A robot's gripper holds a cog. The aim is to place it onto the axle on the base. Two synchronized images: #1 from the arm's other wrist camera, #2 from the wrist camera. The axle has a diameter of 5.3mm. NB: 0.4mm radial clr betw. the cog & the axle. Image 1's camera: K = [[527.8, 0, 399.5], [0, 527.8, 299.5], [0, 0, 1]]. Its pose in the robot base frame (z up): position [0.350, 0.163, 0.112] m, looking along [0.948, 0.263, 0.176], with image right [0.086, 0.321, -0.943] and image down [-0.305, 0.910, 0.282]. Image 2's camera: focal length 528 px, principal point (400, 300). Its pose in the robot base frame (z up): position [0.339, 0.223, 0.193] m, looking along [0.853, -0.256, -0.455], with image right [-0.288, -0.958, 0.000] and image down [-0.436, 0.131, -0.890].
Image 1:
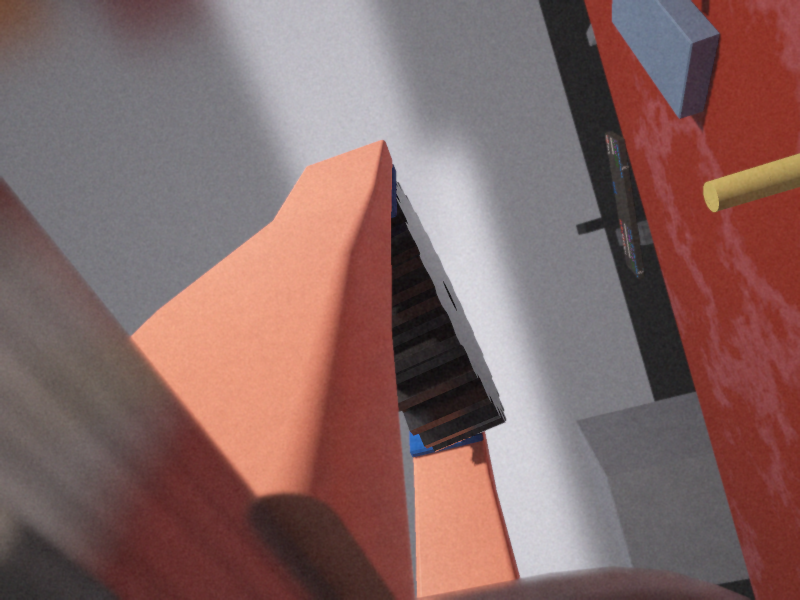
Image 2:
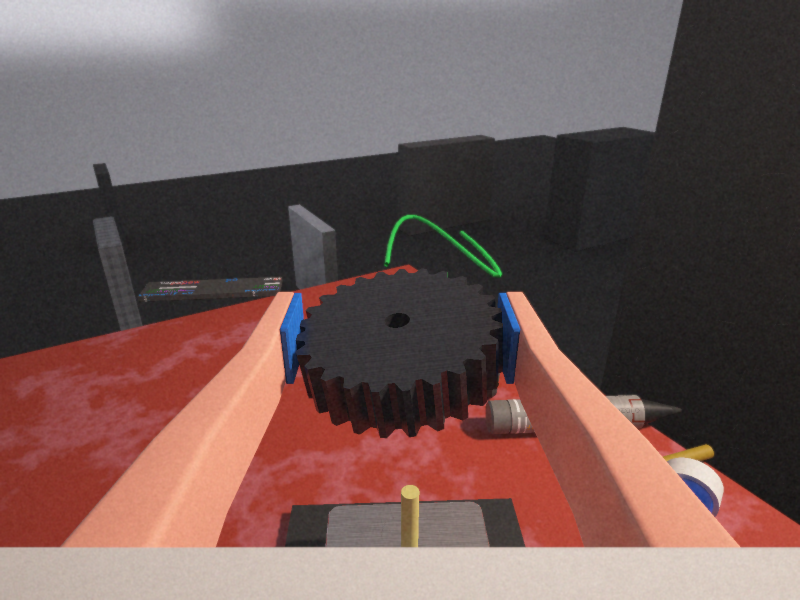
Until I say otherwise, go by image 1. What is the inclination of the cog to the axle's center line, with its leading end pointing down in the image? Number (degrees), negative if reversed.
-8.3
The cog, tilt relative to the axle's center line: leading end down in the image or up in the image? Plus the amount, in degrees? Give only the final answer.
up, 8.3°
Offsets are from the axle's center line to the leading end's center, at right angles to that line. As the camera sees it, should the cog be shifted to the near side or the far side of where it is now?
the far side
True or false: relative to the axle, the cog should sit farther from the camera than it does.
True
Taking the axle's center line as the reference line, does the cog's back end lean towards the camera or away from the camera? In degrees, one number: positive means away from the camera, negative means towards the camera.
-1.3
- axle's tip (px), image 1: (710, 197)
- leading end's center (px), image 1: (450, 295)
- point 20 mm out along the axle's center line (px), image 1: (592, 232)
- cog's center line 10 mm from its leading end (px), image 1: (401, 318)
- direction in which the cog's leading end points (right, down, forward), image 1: [0.90, -0.42, -0.15]
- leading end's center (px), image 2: (403, 363)
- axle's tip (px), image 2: (410, 491)
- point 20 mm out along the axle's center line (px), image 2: (410, 439)
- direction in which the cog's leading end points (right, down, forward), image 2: [0.11, 0.84, 0.54]
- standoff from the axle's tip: 47.3 mm
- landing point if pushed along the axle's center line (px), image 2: (402, 500)
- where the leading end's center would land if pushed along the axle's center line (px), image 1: (720, 216)
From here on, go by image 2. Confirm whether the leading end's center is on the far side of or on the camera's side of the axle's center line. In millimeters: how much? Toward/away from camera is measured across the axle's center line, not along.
camera's side, 3.1 mm
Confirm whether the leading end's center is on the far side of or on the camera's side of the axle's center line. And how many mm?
camera's side, 3.1 mm
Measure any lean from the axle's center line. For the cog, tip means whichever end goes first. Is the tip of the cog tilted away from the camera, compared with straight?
Yes
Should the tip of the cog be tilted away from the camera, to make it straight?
No
